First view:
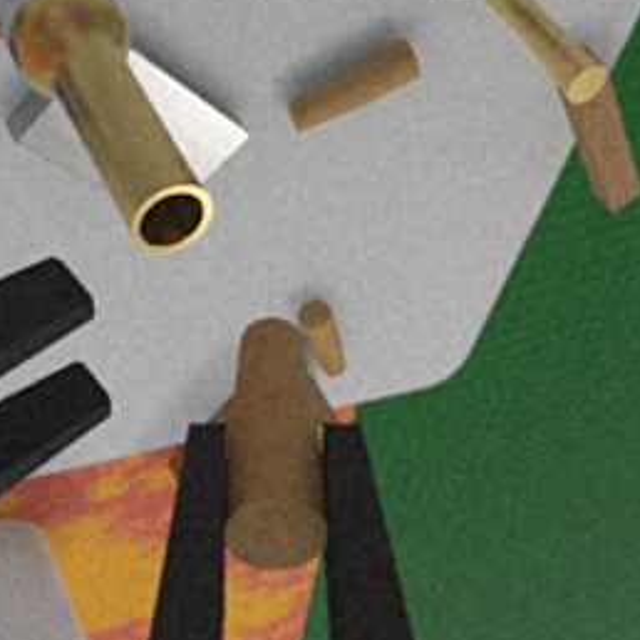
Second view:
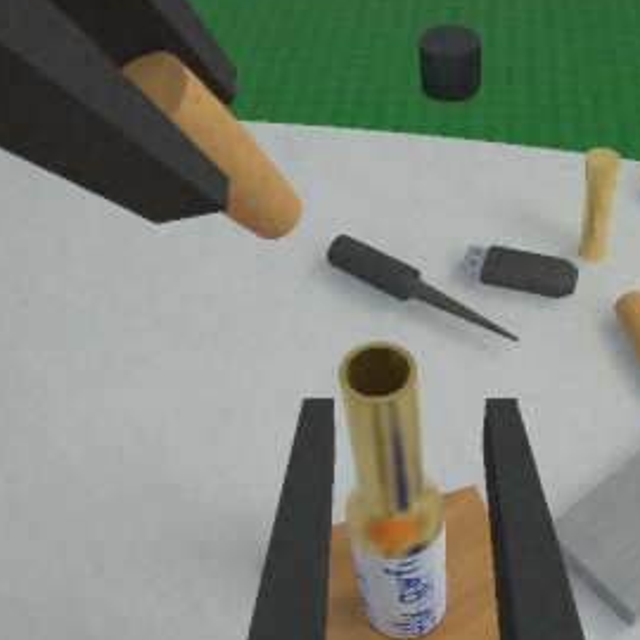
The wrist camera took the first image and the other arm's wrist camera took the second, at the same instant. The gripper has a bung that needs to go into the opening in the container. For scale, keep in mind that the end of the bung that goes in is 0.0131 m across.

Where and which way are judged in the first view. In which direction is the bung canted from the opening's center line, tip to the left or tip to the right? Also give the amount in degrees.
17 degrees right
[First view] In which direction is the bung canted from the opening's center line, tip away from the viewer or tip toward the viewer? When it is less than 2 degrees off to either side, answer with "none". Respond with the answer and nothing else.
away
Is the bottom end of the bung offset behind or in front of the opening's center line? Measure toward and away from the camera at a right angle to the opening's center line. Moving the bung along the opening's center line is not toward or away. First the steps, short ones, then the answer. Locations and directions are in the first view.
The first view: tip at (271, 342), opening at (172, 220)
The second view: tip at (275, 213), opening at (377, 371)
Let g be the gap along the axis, d the offset away from the first view's camera, and s the offset to the right in the first view
s ≈ 4.3 mm
In the first view it looks 24.4 mm out along the axis: 0.75 g + 0.67 d - 0.01 s = 24.4
In the second view it looks -14.3 mm across the axis (right is positive): 0.98 d - 0.2 s = -14.3
Solving: g = 44.8 mm, d = -13.7 mm
Answer: in front
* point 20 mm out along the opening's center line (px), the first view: (213, 293)
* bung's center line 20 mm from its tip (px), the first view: (273, 424)
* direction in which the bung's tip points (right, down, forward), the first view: [0.00, -0.67, 0.74]
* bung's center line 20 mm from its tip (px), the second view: (221, 164)
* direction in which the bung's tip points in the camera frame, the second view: [0.32, 0.18, 0.93]
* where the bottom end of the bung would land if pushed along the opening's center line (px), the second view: (309, 374)
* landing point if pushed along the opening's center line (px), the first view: (166, 163)
